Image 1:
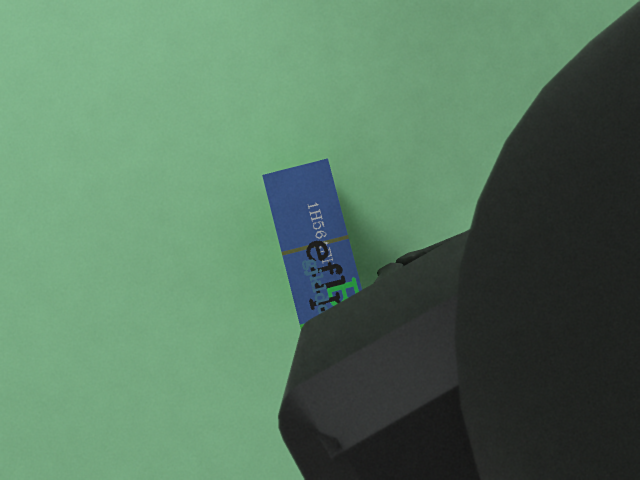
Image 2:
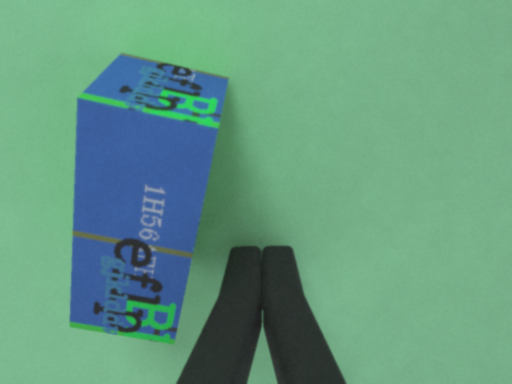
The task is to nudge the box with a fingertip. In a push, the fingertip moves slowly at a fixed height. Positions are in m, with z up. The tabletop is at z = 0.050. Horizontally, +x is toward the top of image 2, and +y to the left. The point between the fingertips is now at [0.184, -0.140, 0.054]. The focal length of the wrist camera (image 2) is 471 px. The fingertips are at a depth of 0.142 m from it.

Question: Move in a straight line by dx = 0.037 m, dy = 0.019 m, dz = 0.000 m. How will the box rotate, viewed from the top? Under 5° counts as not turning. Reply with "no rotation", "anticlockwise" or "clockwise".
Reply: anticlockwise
